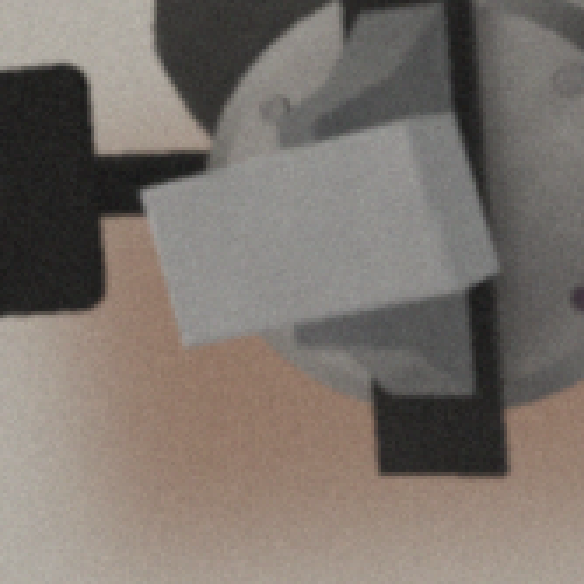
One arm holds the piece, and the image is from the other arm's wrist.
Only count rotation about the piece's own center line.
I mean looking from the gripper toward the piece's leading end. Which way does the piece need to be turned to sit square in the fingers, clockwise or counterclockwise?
Counterclockwise
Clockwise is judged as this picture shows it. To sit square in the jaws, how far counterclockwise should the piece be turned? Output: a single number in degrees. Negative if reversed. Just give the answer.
-11
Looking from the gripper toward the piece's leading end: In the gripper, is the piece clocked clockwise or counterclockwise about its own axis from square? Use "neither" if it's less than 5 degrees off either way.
Clockwise
